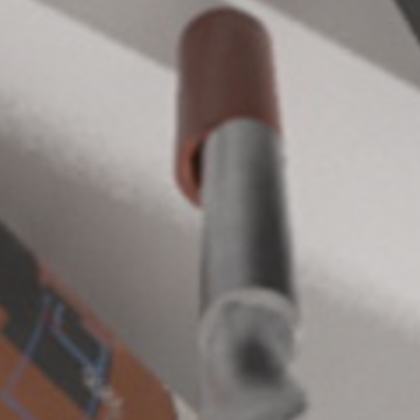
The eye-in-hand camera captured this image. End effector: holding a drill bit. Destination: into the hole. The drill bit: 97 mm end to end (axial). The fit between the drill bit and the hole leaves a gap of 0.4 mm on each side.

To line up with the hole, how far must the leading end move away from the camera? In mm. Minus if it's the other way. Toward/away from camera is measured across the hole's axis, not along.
5.1

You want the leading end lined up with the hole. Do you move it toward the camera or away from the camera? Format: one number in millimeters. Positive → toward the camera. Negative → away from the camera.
-5.1

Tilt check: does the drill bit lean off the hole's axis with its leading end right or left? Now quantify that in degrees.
0 degrees

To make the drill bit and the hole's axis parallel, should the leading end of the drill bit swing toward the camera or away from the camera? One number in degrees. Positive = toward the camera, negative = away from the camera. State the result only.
5

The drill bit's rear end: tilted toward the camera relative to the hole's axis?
Yes

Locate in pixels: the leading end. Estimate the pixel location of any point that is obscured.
[243, 153]

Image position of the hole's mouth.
[230, 169]

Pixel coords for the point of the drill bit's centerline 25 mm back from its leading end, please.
[247, 248]

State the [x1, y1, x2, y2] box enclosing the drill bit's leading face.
[211, 123, 276, 182]

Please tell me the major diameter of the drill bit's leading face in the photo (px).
65 px

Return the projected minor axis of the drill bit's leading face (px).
58 px

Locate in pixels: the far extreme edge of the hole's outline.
[232, 204]

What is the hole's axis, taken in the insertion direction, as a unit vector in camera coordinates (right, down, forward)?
[-0.01, -0.40, 0.92]

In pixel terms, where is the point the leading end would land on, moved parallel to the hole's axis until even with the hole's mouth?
[242, 138]

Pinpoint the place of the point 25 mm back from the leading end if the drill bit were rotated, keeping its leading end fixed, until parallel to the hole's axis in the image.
[250, 264]
